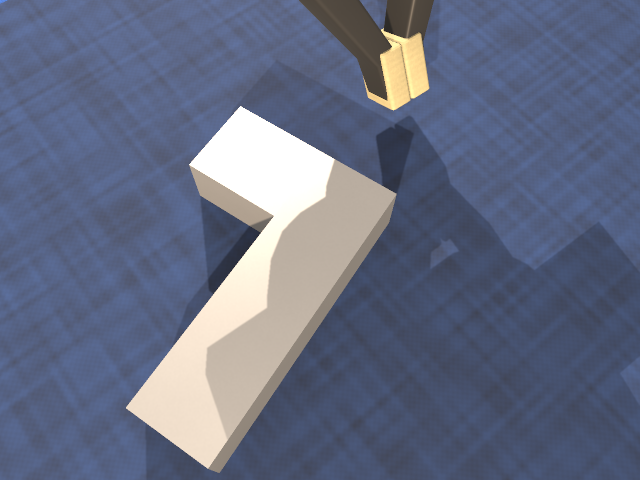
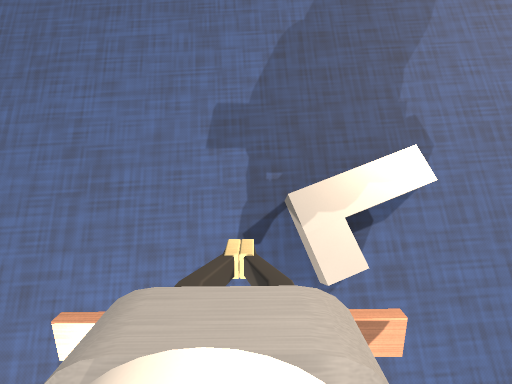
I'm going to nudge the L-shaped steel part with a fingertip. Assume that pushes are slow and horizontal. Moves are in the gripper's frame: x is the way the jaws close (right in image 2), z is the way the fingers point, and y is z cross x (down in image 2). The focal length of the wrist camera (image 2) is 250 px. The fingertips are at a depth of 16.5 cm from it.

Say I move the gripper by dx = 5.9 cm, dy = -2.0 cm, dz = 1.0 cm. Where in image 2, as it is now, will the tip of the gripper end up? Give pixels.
(328, 215)

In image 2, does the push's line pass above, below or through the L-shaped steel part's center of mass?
Through it

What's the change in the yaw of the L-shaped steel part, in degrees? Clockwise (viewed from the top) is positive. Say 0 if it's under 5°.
0
